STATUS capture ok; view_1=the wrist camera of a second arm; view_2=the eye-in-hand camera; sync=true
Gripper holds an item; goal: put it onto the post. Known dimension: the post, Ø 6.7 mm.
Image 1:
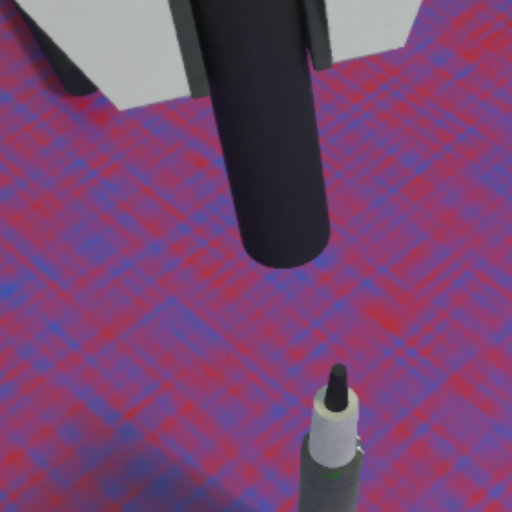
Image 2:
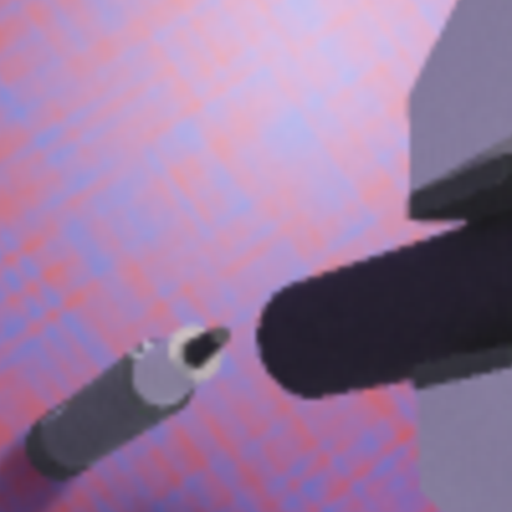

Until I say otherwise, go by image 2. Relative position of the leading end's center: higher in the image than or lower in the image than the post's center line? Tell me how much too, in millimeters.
lower, 7.2 mm
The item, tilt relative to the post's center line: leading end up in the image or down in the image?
up
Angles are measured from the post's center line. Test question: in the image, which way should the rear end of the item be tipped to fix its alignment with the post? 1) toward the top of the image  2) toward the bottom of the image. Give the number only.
1
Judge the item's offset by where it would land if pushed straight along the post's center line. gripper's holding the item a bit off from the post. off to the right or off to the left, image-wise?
to the left
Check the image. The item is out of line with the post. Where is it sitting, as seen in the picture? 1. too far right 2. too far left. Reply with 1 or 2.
2
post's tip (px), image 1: (338, 369)
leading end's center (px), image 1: (286, 234)
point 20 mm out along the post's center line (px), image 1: (346, 274)
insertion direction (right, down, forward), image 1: [0.00, 0.64, 0.77]
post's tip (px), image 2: (221, 335)
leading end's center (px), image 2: (309, 340)
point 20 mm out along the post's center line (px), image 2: (299, 282)
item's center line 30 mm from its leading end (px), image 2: (487, 293)
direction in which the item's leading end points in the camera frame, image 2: [-0.41, 0.02, 0.91]
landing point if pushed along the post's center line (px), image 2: (205, 402)
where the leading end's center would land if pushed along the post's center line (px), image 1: (282, 362)
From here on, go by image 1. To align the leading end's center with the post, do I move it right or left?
right
